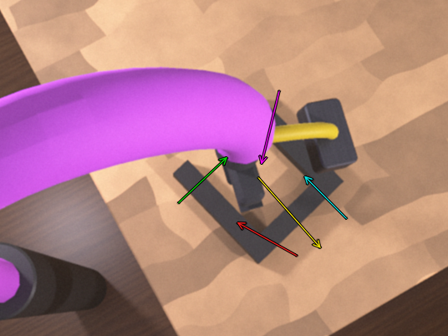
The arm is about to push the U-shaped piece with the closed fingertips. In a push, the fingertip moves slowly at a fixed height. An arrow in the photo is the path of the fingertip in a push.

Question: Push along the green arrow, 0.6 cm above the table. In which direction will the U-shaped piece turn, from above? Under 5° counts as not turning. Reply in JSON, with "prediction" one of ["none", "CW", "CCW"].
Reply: {"prediction": "CW"}
